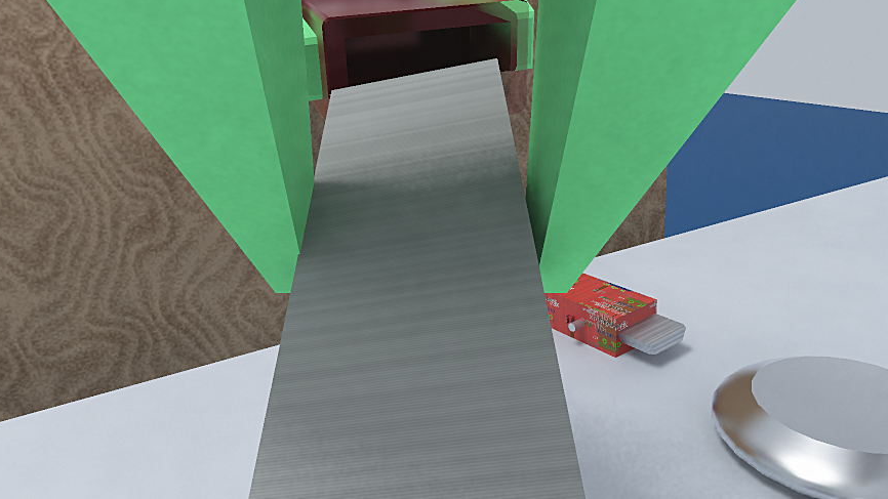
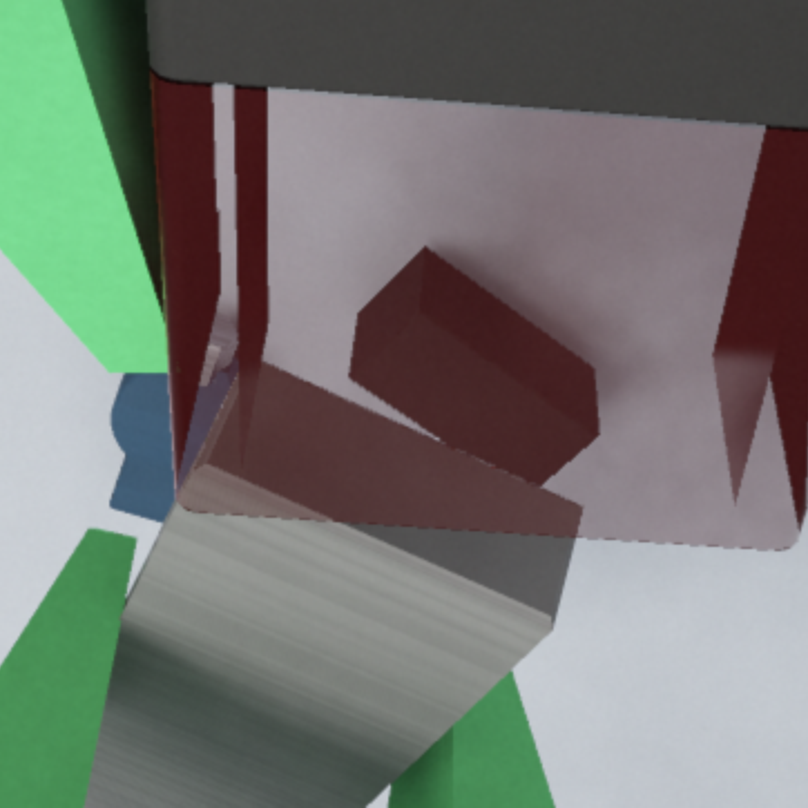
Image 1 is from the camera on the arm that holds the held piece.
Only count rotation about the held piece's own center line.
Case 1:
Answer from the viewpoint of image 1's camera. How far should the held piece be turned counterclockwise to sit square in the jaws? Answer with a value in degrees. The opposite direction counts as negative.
-11
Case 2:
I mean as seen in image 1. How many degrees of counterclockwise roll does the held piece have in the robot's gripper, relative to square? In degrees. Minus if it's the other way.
11
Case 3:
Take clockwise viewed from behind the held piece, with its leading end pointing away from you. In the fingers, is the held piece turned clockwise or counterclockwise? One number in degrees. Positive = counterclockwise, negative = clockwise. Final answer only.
11
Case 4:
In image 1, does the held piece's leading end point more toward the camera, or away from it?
Away
